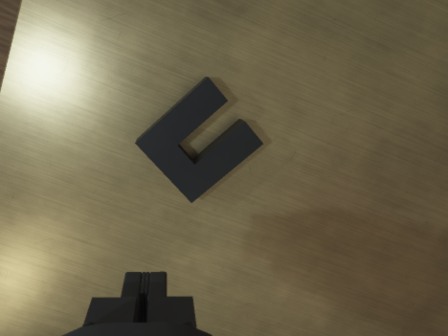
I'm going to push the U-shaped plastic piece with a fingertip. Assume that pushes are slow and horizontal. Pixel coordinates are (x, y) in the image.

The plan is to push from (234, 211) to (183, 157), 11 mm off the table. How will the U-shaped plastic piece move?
It slides, and turns clockwise by about 25° (seen from above).
